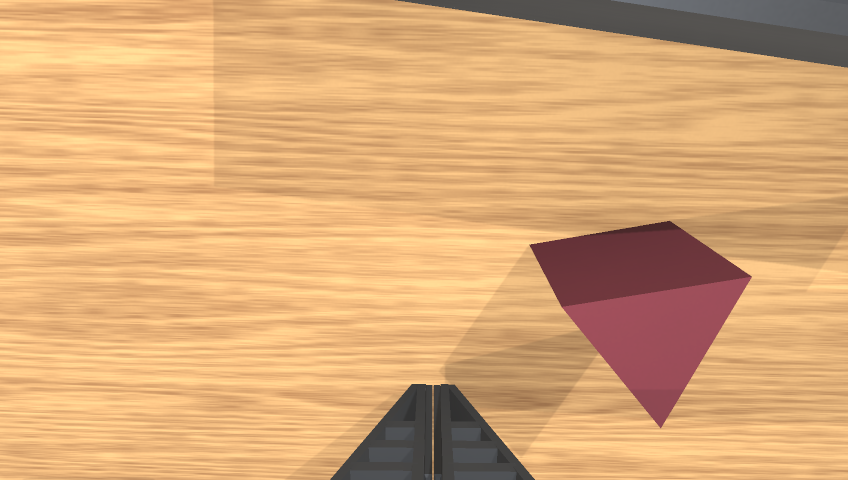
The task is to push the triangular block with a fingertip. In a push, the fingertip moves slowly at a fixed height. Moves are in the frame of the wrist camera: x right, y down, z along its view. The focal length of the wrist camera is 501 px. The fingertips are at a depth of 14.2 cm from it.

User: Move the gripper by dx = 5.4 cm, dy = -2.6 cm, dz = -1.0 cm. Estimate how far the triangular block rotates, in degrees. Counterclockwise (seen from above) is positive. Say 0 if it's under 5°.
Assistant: 51

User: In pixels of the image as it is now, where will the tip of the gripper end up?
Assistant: (640, 321)

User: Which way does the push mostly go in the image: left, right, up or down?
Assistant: right
